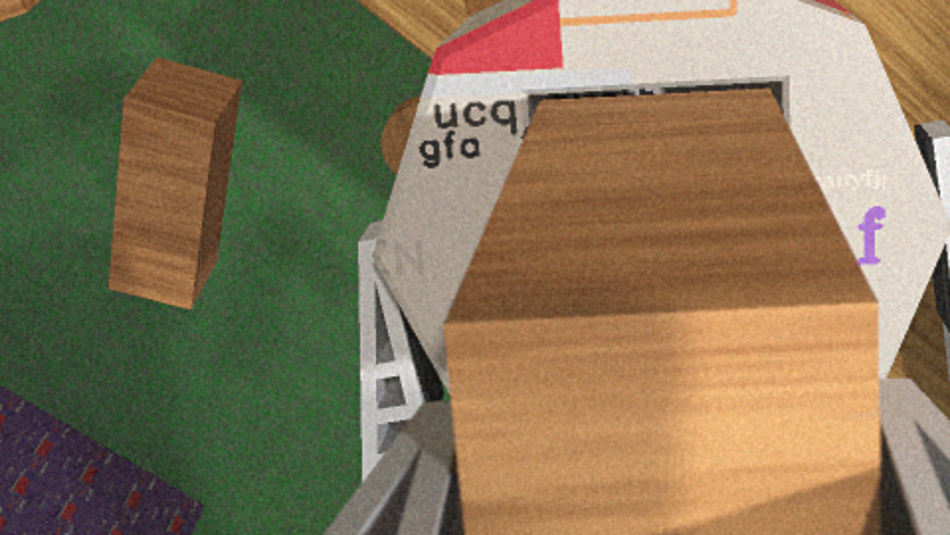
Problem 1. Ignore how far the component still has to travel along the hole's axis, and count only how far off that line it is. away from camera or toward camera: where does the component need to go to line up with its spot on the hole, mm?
away from camera, 2 mm
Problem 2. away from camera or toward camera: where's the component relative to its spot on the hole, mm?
toward camera, 2 mm
